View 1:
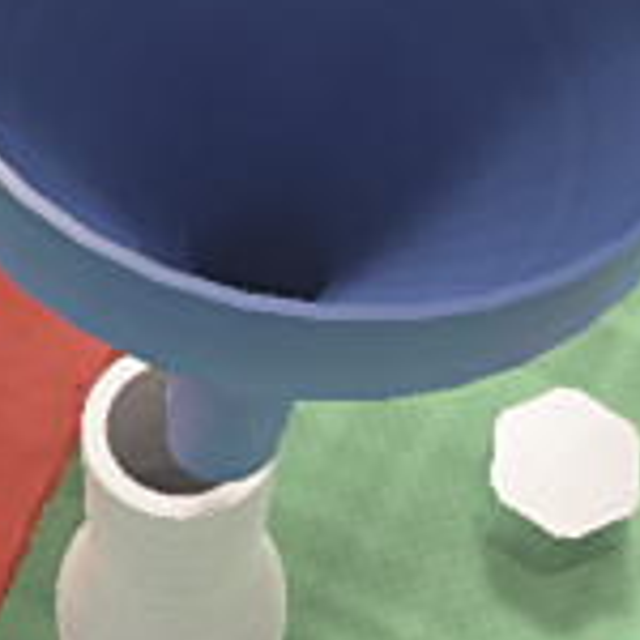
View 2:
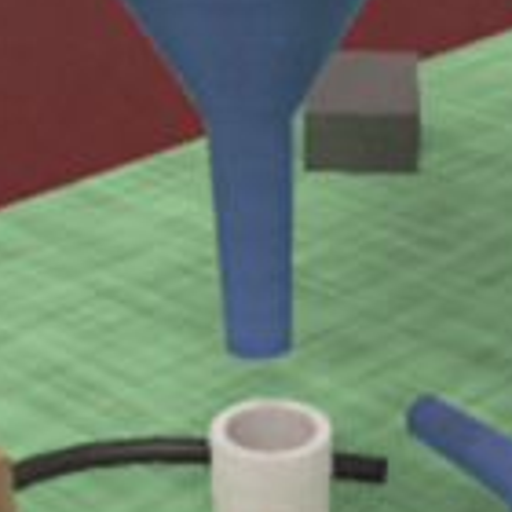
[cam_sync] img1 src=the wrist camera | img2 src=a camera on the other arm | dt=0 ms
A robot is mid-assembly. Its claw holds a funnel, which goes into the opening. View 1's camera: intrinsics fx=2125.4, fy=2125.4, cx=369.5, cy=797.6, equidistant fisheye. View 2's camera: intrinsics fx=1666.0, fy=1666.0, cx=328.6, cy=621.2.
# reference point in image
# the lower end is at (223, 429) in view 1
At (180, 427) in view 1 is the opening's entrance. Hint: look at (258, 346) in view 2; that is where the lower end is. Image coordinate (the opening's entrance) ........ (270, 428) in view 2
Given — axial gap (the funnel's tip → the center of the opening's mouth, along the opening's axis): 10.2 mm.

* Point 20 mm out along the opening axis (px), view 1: (187, 320)
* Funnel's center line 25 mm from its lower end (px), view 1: (252, 299)
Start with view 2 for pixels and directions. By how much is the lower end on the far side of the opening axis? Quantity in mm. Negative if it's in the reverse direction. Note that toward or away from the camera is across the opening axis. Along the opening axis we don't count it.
+6
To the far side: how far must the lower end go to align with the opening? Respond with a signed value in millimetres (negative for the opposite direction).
-6
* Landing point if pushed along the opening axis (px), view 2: (259, 409)
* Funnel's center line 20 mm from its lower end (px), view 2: (253, 210)
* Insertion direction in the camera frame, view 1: [-0.11, 0.27, 0.96]
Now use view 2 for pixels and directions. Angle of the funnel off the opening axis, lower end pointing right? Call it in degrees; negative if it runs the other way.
+1
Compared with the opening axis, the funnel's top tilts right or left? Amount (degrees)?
1 degree left
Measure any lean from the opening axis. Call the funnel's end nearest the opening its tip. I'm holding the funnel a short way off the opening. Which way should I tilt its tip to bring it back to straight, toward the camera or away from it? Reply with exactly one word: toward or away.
away
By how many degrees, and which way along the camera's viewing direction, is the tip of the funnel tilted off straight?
4° toward the camera
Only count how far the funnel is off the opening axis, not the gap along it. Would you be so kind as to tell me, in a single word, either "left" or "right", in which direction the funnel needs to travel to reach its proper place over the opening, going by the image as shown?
right
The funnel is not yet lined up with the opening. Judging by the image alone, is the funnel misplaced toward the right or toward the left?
Toward the left
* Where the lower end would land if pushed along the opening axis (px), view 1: (218, 480)
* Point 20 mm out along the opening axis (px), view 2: (269, 301)
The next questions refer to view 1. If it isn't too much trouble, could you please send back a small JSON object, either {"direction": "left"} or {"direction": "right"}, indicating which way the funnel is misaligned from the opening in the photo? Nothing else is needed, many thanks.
{"direction": "right"}
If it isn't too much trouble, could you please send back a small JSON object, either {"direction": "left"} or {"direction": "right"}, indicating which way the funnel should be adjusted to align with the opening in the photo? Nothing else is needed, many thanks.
{"direction": "left"}
